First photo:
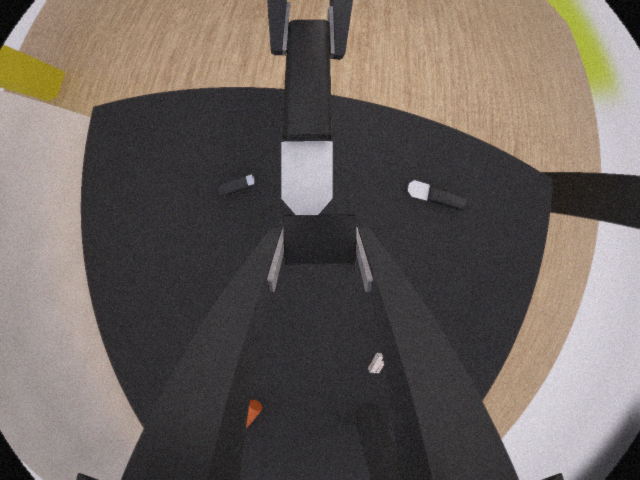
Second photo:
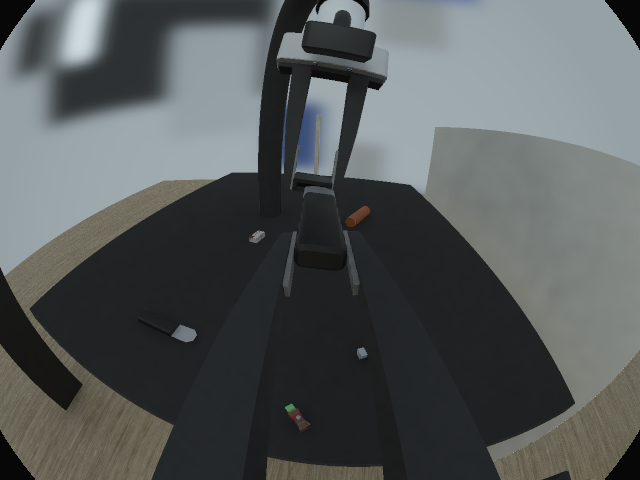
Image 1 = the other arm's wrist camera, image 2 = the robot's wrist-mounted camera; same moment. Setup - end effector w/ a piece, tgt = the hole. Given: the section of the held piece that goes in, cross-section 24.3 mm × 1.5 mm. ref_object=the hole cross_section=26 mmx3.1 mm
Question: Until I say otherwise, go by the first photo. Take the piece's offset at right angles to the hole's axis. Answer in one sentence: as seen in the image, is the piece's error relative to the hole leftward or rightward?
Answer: Its error is leftward.
